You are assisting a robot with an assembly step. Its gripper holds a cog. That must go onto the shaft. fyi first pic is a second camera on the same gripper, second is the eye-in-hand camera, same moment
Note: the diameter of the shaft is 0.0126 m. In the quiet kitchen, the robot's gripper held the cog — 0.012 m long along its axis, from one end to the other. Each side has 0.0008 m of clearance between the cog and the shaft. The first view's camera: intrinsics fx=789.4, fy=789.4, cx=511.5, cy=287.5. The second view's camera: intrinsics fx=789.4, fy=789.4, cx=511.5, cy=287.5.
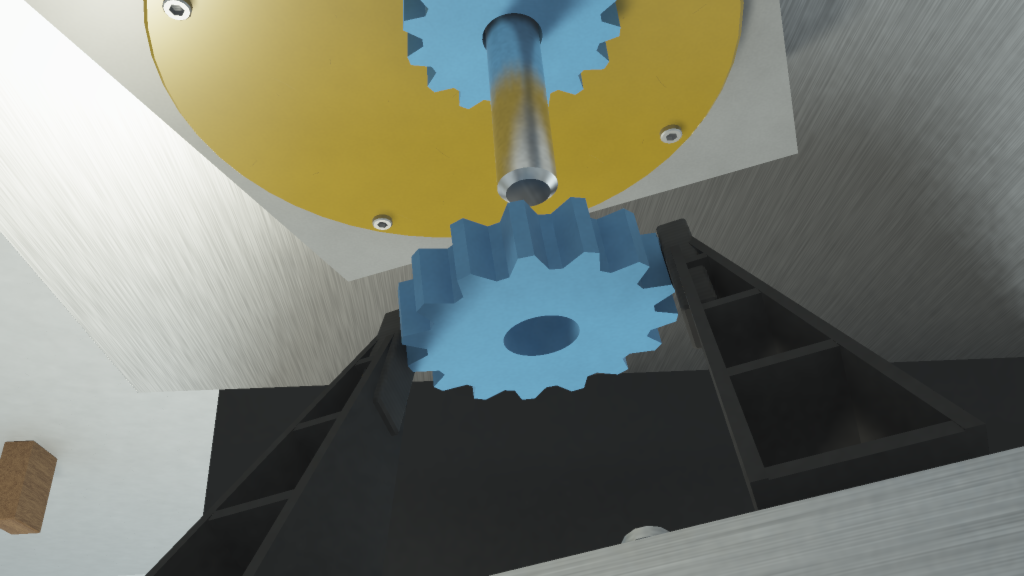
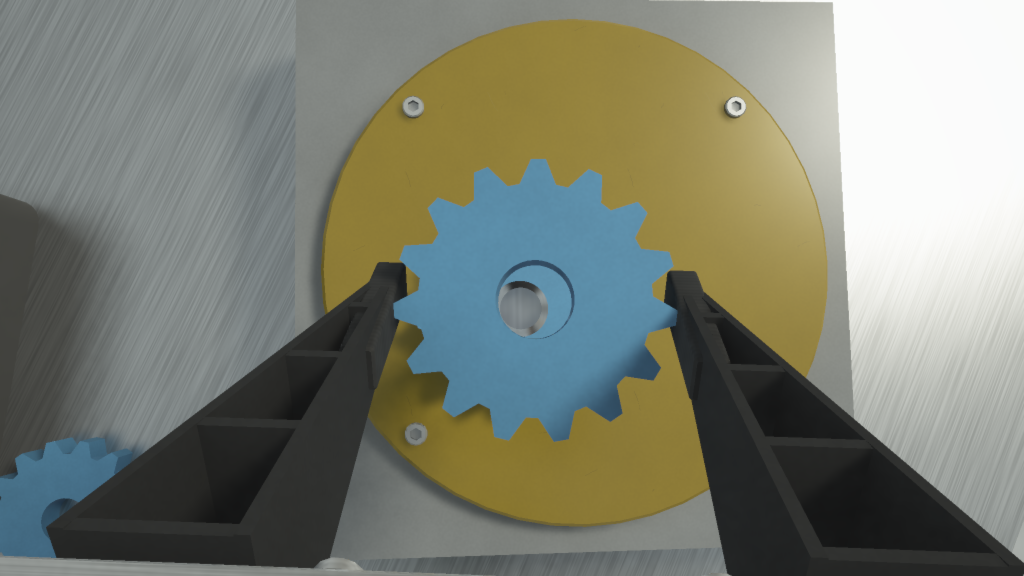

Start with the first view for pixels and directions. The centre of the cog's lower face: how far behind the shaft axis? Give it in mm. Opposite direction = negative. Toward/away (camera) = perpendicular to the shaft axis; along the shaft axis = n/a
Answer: 0.5
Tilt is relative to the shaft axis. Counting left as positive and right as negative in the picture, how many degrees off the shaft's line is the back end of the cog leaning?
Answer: -4°
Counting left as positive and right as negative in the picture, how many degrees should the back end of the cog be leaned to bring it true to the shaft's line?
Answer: 4°
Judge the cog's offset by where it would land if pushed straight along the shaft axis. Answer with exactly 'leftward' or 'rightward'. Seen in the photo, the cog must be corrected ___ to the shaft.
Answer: rightward
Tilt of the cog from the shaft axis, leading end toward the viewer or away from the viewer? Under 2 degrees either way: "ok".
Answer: Away
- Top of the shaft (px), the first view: (528, 193)
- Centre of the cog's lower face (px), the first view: (531, 284)
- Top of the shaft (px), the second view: (520, 308)
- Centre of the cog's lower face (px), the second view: (534, 301)
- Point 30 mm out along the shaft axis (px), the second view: (532, 300)
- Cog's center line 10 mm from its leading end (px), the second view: (534, 299)
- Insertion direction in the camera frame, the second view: [-0.06, 0.08, 1.00]
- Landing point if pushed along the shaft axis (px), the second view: (526, 307)
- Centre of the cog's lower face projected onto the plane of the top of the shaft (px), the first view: (523, 195)
